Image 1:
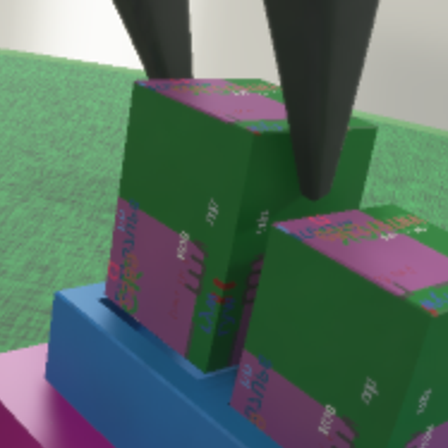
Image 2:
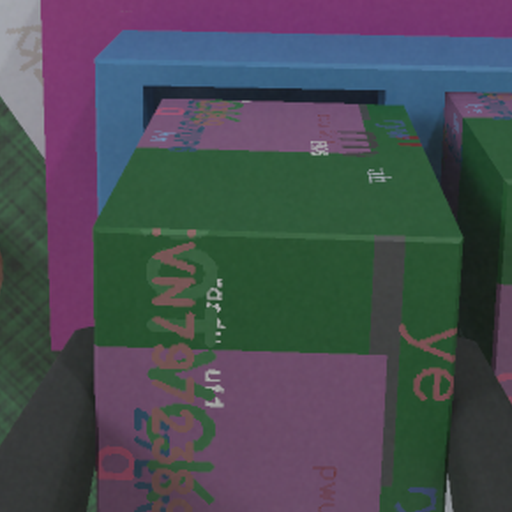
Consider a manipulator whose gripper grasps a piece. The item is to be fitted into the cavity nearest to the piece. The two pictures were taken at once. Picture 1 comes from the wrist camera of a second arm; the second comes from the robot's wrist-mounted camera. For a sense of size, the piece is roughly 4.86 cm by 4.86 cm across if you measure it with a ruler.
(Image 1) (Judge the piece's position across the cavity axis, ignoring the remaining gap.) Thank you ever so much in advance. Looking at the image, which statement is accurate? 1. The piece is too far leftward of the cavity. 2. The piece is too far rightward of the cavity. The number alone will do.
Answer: 2

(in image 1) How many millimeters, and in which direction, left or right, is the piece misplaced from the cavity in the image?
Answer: 2 mm, right

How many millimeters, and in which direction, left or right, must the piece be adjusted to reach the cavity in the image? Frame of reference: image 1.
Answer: 2 mm, left

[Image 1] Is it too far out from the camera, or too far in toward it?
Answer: Too far in toward the camera, 3 mm.

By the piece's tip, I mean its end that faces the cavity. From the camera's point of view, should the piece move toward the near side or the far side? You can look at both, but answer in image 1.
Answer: Toward the far side.

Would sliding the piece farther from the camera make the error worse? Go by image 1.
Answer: No
